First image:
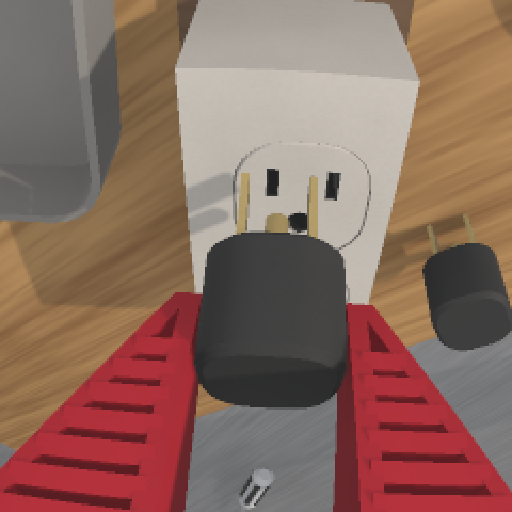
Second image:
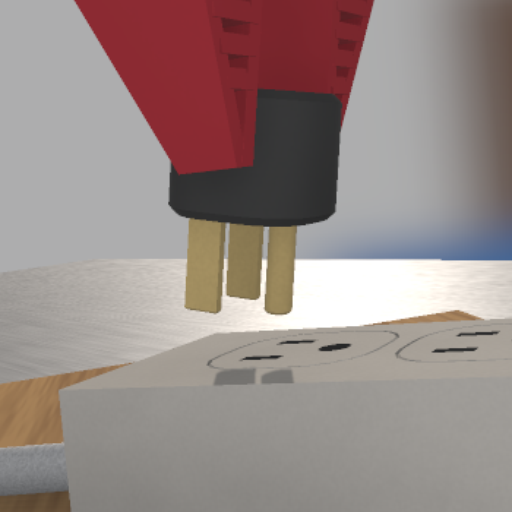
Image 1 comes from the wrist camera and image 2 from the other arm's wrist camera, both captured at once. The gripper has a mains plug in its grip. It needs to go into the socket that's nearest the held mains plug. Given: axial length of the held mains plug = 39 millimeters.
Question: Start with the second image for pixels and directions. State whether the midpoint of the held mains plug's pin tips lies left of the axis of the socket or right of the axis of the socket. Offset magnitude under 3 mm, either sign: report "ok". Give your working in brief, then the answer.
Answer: Tip at (248, 308), socket at (305, 348)
Gap along the axis ≈ 8.6 mm
Pushed straight in, it lands at (253, 356)
Its miss has a component of 52.2 px left
Scale that way ≈ 5.76 px/mm
Offset = 52.2 / 5.76 = 9.1 mm
Answer: Left
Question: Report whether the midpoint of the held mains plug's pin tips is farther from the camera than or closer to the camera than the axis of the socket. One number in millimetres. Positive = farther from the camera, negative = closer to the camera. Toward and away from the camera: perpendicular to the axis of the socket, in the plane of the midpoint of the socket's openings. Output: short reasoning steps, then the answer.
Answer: The second image: tip at (248, 308), socket at (305, 348)
The first image: tip at (278, 200), socket at (301, 202)
Let g be the gap along the axis, d the offset away from the second image's camera, and s the offset to the right in the second image
s ≈ -9.1 mm
In the second image it looks 8.4 mm out along the axis: 0.98 g + 0.17 d = 8.4
In the first image it looks -4.5 mm across the axis (right is positive): 0.9 d + 0.44 s = -4.5
Solving: g = 8.7 mm, d = -0.6 mm
Answer: -0.6
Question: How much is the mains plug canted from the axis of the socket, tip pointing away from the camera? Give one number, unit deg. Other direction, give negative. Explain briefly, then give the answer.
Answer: If it were straight, the mains plug would be seen about 83° from end-on
It's seen about 77° from end-on
Its rear end leans 83 - 77 = 6° closer to the camera, so its tip points farther from the camera
Answer: 6
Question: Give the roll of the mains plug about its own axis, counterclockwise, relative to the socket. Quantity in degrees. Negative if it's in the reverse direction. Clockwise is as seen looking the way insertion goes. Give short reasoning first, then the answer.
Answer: Across its tip, its midline runs from (208, 302) to (289, 314)
Matched to the socket, that would run from (208, 302) to (289, 314)
So it's rolled about 0°
Answer: 0
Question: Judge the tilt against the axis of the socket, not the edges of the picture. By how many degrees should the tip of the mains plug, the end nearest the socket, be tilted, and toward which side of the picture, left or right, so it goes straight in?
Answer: 9° to the right
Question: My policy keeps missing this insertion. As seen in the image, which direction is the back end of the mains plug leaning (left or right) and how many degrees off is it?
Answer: Right, 9 degrees
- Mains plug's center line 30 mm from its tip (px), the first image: (271, 337)
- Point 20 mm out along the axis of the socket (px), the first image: (301, 269)
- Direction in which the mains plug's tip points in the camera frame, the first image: [0.07, -0.90, 0.43]
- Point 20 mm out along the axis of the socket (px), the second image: (293, 237)
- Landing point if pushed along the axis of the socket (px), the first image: (279, 174)
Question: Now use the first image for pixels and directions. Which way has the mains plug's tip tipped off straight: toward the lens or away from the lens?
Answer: Toward the lens, by 11°.
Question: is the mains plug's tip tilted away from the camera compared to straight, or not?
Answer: no
